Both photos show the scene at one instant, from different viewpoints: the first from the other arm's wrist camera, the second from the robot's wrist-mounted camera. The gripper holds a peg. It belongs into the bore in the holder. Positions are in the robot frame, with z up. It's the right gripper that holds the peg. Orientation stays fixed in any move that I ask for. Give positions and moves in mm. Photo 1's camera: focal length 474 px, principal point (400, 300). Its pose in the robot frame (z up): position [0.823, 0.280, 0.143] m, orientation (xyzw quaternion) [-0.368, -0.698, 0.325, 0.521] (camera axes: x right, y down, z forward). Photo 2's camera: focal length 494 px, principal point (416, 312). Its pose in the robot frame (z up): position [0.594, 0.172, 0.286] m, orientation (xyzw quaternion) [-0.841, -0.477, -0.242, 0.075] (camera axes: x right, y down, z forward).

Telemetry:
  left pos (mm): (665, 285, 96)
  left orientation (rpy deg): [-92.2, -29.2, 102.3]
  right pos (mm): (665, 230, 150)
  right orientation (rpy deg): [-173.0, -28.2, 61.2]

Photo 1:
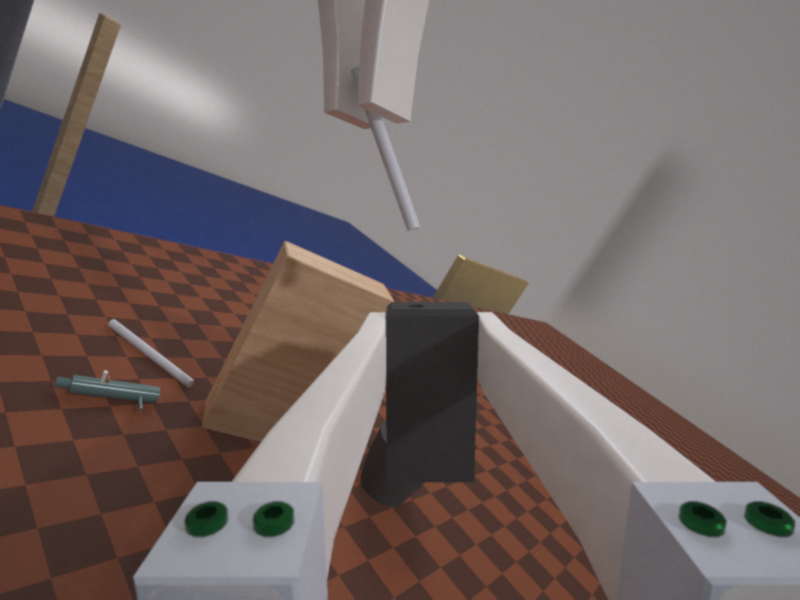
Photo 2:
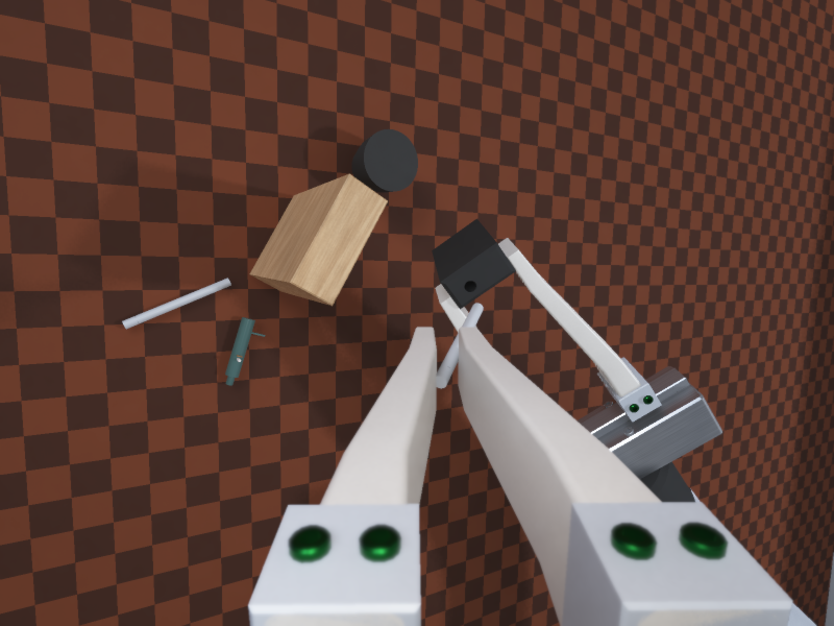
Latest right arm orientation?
[-173.0, -28.2, 61.2]
